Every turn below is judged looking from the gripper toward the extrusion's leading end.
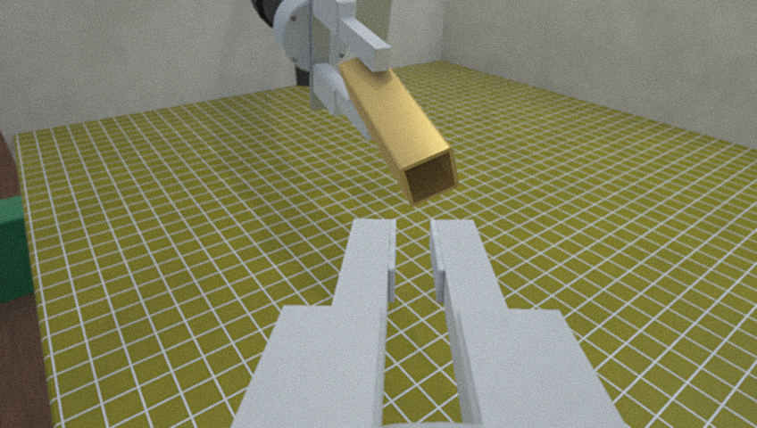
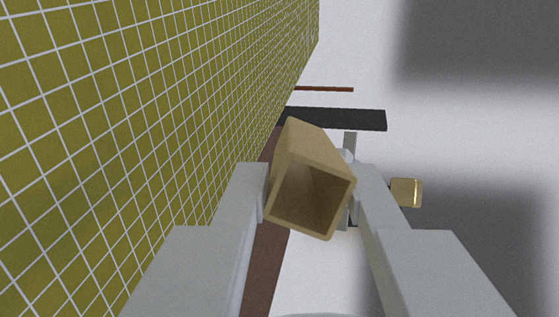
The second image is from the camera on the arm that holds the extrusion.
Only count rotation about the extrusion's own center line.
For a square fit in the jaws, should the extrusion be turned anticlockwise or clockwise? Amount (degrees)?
Anticlockwise, 21°
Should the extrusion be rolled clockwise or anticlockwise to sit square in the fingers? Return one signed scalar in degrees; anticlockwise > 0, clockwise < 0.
+21
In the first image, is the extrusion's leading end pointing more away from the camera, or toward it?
Toward
